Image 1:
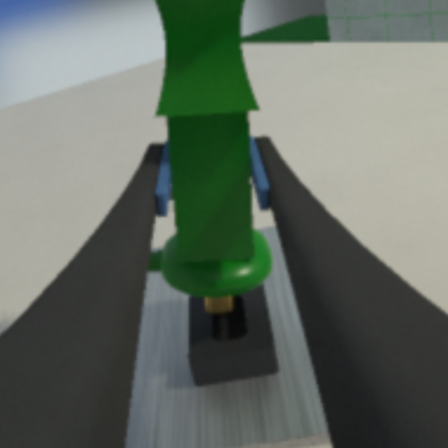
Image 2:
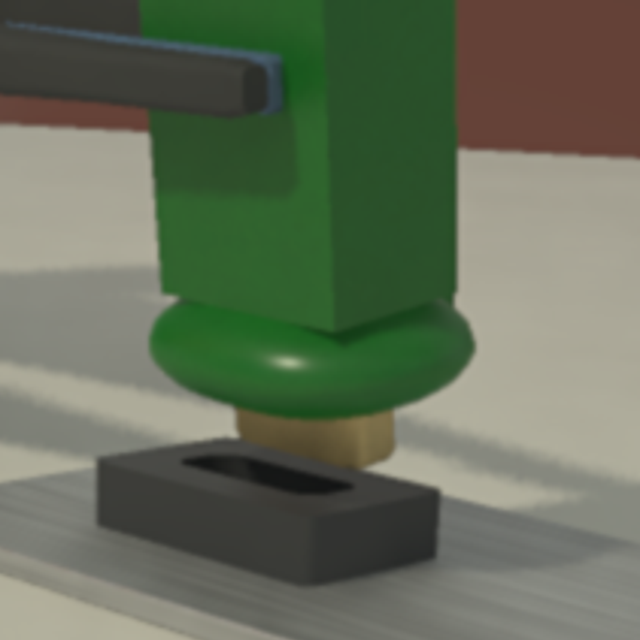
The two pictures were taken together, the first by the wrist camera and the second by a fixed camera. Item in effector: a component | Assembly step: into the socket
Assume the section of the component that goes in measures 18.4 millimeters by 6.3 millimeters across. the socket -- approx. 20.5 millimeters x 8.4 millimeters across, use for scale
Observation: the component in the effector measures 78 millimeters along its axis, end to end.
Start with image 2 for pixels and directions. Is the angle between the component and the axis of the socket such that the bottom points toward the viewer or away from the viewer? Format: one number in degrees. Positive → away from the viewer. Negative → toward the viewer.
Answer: +6
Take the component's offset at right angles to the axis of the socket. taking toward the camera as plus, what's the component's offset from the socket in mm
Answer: +2.3 mm
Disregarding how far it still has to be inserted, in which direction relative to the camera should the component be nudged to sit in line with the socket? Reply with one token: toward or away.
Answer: away
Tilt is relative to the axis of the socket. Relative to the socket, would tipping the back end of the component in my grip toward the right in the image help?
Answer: Yes
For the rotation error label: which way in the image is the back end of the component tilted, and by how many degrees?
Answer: Left, 5°
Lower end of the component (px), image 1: x=218, y=295
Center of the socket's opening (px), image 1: x=228, y=316
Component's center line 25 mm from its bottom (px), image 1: x=212, y=202
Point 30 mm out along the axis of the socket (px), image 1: x=205, y=205
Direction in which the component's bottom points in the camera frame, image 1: [0.06, 0.94, 0.34]
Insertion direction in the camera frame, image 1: [0.19, 0.92, 0.35]
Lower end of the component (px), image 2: x=314, y=446
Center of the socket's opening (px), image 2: x=266, y=473
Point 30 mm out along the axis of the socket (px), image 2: x=276, y=167
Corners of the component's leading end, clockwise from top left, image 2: x=232, y=437, x=274, y=423, x=398, y=455, x=356, y=471
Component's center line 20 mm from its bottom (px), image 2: x=306, y=246
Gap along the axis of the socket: 3.5 mm
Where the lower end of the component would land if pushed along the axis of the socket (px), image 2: x=312, y=480
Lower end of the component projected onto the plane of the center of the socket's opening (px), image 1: x=220, y=307
